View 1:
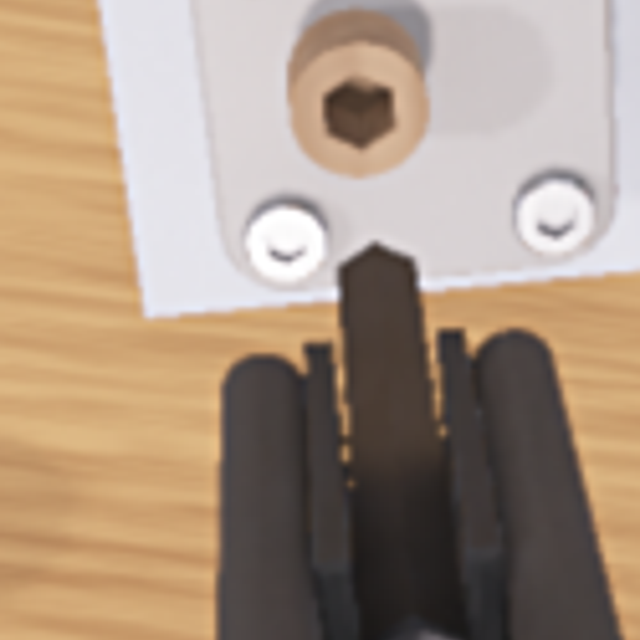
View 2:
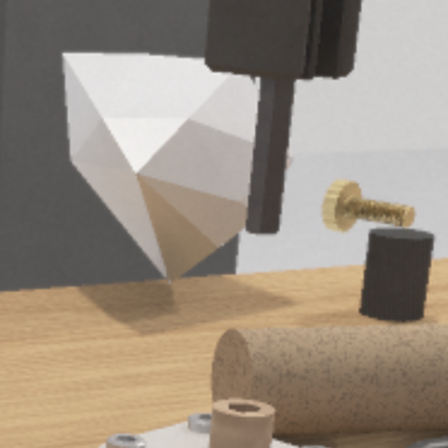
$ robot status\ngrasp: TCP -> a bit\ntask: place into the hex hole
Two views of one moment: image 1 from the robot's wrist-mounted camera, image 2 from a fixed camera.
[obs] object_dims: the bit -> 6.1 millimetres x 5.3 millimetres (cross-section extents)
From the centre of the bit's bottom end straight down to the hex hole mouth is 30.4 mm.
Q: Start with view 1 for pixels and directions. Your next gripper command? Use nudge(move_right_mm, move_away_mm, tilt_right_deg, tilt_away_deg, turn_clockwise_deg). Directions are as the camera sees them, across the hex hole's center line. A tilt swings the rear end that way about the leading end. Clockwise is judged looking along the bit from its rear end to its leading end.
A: nudge(0.0, 0.0, 0, 0, 0)

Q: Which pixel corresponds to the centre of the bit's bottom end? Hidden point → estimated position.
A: (377, 281)

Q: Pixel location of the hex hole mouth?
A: (359, 112)

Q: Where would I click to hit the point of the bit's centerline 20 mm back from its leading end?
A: (392, 428)

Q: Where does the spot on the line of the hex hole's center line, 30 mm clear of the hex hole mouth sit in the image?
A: (377, 279)

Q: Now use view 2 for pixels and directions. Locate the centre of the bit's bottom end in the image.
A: (262, 232)

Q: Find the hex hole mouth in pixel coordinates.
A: (243, 407)

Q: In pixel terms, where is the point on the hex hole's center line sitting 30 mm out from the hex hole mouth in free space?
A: (261, 234)

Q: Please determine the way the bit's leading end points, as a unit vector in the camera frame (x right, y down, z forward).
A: [-0.04, 0.93, 0.36]

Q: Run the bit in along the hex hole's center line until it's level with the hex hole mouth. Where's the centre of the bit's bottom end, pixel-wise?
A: (243, 407)

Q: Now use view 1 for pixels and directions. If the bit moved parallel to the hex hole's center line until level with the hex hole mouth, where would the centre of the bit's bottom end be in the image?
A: (359, 111)
